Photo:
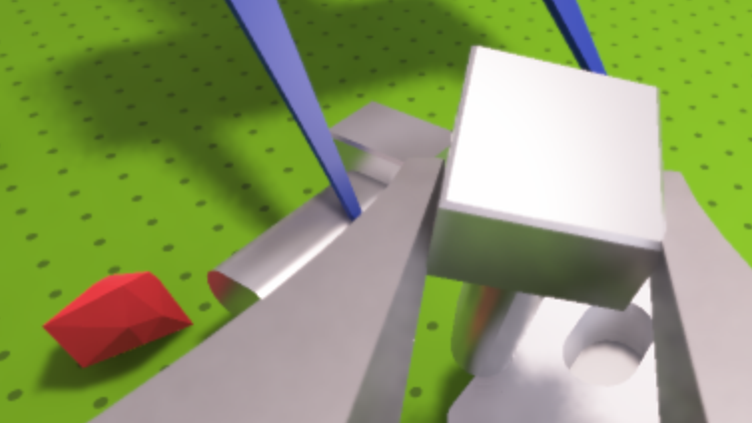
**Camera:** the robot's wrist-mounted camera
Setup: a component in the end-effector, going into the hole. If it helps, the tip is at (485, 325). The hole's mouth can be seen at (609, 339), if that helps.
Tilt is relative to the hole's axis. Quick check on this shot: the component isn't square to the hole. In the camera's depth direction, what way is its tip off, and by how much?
Away from the camera, 15.2°
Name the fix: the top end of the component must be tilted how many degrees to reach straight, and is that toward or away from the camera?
15.2 degrees away from the camera
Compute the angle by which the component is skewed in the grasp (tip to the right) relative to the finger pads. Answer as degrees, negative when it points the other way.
-11.8
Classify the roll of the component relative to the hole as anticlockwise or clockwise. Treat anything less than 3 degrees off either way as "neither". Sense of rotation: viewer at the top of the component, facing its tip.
anticlockwise
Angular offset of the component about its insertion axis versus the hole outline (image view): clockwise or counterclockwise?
counterclockwise
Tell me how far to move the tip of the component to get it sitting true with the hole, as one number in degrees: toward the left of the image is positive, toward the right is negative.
-12.1°
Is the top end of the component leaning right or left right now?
Right
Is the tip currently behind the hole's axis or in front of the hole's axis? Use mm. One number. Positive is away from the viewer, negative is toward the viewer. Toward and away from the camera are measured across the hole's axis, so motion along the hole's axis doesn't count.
-3.3
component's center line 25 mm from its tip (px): (507, 273)
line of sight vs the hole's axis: 40.8 degrees
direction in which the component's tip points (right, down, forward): [-0.24, 0.63, 0.74]
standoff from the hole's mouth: 5.1 mm
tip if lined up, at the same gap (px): (611, 324)
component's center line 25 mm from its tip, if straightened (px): (485, 244)
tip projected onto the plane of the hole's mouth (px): (485, 340)
